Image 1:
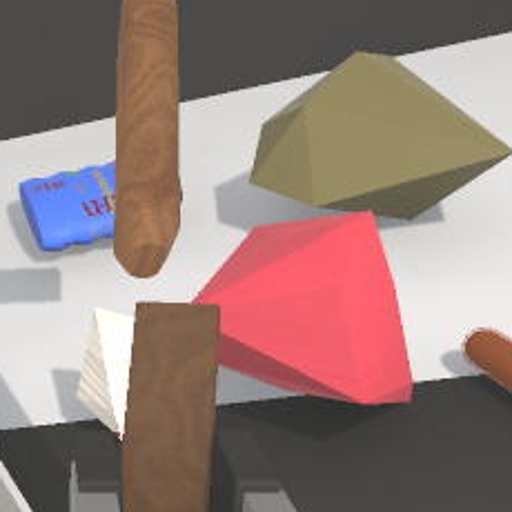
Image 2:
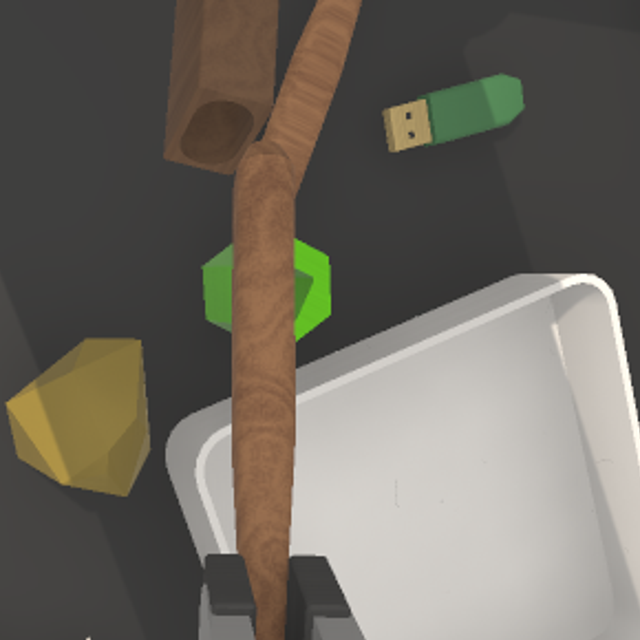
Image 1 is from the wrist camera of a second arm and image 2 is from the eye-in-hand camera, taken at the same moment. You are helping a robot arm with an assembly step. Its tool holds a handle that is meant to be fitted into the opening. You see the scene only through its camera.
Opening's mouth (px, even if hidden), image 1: [178, 332]
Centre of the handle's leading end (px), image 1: [145, 261]
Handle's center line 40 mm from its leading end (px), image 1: [146, 61]
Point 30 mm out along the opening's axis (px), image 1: [192, 168]
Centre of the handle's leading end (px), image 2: [262, 156]
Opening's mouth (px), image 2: [216, 133]
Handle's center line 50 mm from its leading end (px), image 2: [262, 475]
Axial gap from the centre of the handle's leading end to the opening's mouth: 8 mm
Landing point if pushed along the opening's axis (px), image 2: [265, 112]
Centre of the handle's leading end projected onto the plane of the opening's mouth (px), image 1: [141, 307]
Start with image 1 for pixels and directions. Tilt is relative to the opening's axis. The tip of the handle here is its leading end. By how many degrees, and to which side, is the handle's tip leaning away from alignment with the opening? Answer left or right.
4 degrees, right
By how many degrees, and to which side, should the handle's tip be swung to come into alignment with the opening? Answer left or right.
4 degrees, left
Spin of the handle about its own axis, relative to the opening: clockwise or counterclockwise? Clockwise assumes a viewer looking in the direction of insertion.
Counterclockwise
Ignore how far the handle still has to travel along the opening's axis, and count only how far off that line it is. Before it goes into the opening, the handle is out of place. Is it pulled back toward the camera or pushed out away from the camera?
Pulled back
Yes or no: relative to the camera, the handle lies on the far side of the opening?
No
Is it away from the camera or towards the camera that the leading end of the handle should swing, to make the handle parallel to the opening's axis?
Away
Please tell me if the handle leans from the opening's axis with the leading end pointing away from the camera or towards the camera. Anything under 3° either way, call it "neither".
Towards
